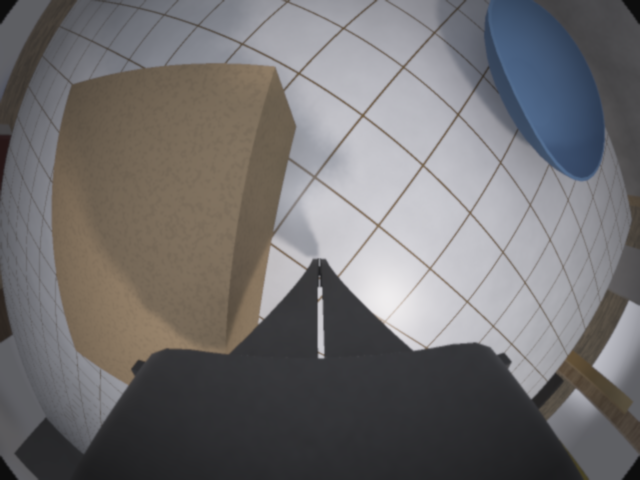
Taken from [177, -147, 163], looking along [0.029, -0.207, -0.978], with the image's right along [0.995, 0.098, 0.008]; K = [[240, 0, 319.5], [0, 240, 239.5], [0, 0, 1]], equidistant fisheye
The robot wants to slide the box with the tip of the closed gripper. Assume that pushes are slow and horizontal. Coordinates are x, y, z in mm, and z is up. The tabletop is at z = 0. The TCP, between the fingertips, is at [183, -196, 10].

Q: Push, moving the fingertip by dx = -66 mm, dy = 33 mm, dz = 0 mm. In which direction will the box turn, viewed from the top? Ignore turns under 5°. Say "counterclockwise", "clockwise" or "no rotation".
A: counterclockwise

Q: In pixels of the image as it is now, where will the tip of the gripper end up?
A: [226, 206]

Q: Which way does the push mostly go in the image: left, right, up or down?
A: left

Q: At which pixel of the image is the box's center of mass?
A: [159, 242]

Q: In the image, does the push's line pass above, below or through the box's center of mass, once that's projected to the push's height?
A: Above it

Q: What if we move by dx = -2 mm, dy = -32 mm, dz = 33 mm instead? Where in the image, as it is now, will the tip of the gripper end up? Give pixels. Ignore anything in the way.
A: [311, 331]
